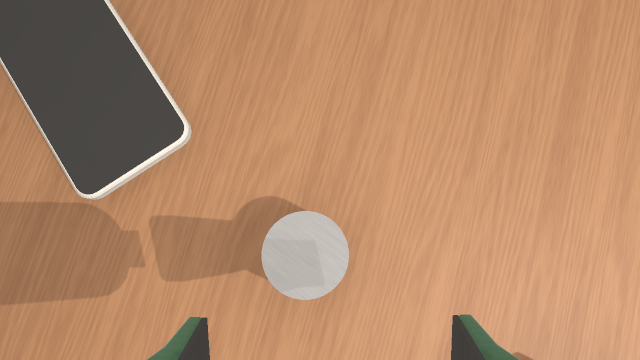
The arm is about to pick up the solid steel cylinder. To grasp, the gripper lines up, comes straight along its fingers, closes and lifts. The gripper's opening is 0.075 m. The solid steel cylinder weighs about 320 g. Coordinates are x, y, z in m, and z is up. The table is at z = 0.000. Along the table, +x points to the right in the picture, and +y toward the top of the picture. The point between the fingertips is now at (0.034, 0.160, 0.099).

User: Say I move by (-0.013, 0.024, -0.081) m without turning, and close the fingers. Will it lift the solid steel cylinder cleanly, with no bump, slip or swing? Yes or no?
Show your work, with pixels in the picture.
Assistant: Open fingertips: (228, 261) and (377, 260)
Their height above the table: 0.018 m
Way in: clear.
The fingers overlap it by 0.017 m from their tips.
Width at the pads: 0.041 m
Once gripped, the pads press on it head-on.
Weight: about 320 g
Center of mass: (306, 254)
The pads can hold that.
Answer: Yes

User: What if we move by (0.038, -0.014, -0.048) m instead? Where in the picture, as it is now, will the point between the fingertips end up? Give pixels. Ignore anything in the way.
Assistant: (422, 356)
